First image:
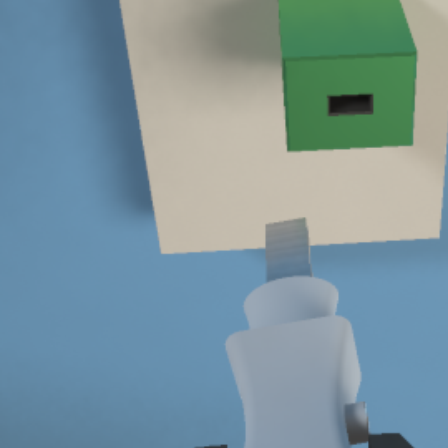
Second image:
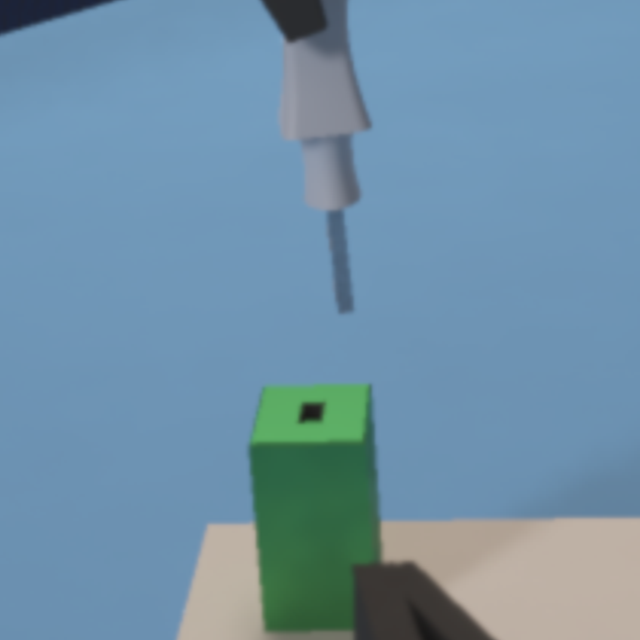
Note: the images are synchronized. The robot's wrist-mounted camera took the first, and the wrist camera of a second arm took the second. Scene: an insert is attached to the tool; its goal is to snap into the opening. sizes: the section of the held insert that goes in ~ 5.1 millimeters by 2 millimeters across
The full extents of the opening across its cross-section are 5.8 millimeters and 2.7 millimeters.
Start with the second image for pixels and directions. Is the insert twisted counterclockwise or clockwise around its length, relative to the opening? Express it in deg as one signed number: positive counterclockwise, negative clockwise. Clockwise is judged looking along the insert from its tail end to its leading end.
+8

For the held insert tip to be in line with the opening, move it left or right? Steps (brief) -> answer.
Leading end at x=344, y=305, opening at x=311, y=412
Gap along the axis ≈ 18.7 mm
Pushed straight in, it lands at x=354, y=444
Its miss has a component of 40.0 px right
Scale that way ≈ 7.74 px/mm
Offset = 40.0 / 7.74 = 5.2 mm
Answer: Left

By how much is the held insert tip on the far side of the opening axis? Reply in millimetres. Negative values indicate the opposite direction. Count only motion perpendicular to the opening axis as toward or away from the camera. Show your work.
The second image: leading end at x=344, y=305, opening at x=311, y=412
The first image: leading end at x=286, y=226, opening at x=350, y=104
Let g be the gap along the axis, d the offset away from the second image's camera, and s the offset to the right in the second image
s ≈ 5.2 mm
In the second image it looks 12.6 mm out along the axis: 0.91 g + 0.42 d - 0.01 s = 12.6
In the first image it looks -10.6 mm across the axis (right is positive): 1.0 d - 0.06 s = -10.6
Solving: g = 18.7 mm, d = -10.3 mm
Answer: -10.3

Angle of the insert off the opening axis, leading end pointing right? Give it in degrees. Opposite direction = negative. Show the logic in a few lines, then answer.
Leading end at x=344, y=305
30 mm back along its center line: x=318, y=71
If it were straight, that would be at x=328, y=71
The difference has a component of 10.1 px left
At about 8.38 px/mm, that's 10.1 / 8.38 = 1.2 mm
Its tail end leans asin(1.2 / 30) = 2° that way, so its leading end points right
Answer: +2
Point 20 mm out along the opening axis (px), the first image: x=365, y=188
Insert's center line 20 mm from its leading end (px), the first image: x=293, y=337
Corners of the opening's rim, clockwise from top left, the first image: x=329, y=97, x=371, y=95, x=371, y=112, x=329, y=114
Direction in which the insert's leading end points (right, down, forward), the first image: [-0.09, -0.55, 0.83]
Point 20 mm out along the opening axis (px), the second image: x=301, y=269
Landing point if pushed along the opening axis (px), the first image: x=282, y=145
